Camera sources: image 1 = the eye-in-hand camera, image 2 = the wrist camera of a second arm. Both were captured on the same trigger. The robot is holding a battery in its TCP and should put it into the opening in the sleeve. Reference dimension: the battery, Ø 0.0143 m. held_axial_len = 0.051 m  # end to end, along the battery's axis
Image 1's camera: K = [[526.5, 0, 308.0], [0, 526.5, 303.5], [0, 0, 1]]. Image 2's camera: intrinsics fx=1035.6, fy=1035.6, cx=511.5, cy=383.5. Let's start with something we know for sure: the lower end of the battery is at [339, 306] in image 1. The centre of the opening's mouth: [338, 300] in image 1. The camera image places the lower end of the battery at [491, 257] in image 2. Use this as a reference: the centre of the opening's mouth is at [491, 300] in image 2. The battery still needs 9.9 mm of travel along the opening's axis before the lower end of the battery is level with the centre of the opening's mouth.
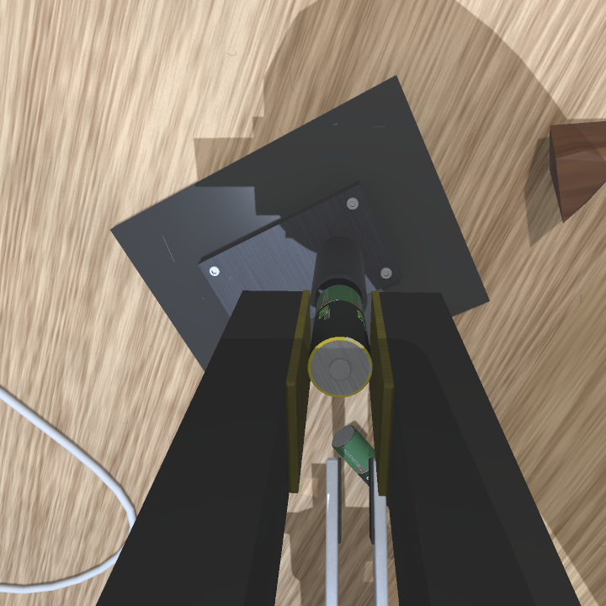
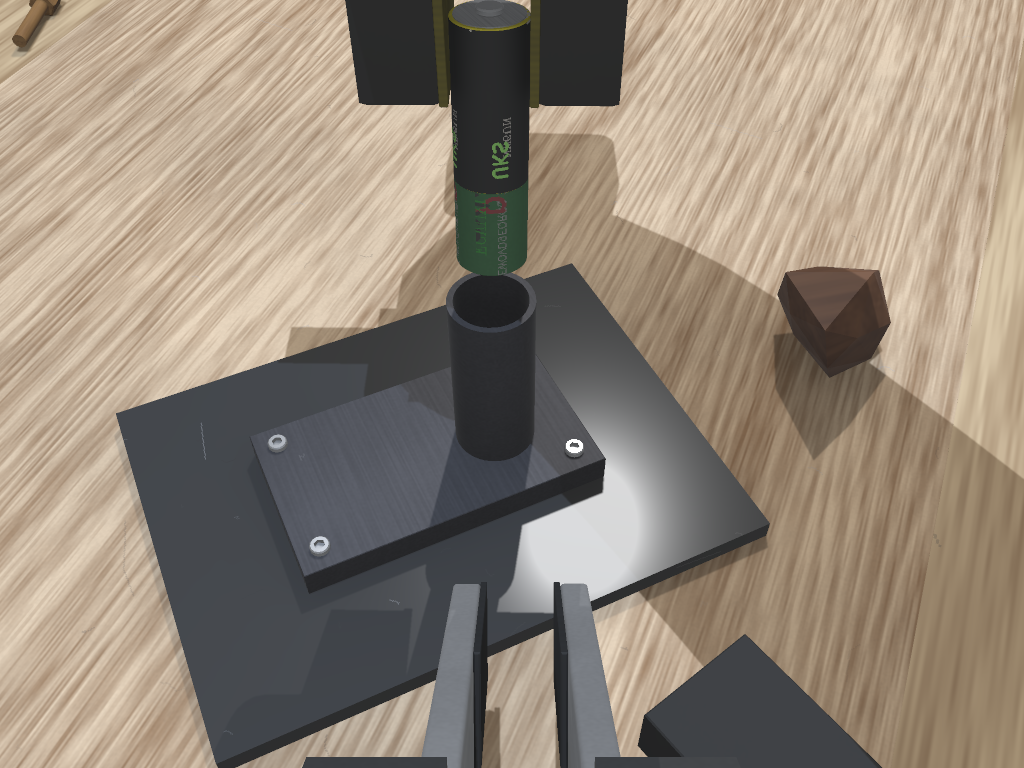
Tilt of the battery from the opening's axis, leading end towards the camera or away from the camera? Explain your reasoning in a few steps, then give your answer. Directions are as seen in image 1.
Leading end at [339, 306]
50 mm back along its center line: [340, 368]
If it were straight, that would be at [337, 397]
The difference has a component of 27.7 px towards the camera
At about 3.88 px/mm, that's 27.7 / 3.88 = 7.1 mm
Its back end leans asin(7.1 / 50) = 8° that way, so its leading end points away from the camera
=> Away

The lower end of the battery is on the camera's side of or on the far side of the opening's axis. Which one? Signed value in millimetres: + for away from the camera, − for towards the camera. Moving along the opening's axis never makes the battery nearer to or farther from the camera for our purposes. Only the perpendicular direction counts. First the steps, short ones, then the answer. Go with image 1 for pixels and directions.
Image 1: leading end at [339, 306], opening at [338, 300]
Image 2: leading end at [491, 257], opening at [491, 300]
Let g be the gap along the axis, d the offset away from image 1's camera, and s the offset to the right in image 1
s ≈ 0.3 mm
In image 1 it looks 1.9 mm out along the axis: 0.39 g + 0.92 d = 1.9
In image 2 it looks 8.7 mm out along the axis: 0.72 g - 0.69 d - 0.04 s = 8.7
Solving: g = 10.0 mm, d = -2.2 mm
=> -2.2

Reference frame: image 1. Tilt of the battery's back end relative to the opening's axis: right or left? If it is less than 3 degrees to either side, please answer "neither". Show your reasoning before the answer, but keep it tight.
Leading end at [339, 306]
50 mm back along its center line: [340, 368]
If it were straight, that would be at [337, 397]
The difference has a component of 1.6 px right
At about 4.53 px/mm, that's 1.6 / 4.53 = 0.4 mm
Its back end leans asin(0.4 / 50) = 0° that way
=> neither
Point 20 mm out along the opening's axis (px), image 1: [338, 327]
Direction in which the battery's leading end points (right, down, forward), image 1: [0.05, -0.26, 0.96]
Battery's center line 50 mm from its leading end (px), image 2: [489, 12]
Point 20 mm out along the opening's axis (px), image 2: [488, 226]
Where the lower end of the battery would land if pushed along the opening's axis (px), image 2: [492, 292]
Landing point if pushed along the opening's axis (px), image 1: [339, 294]
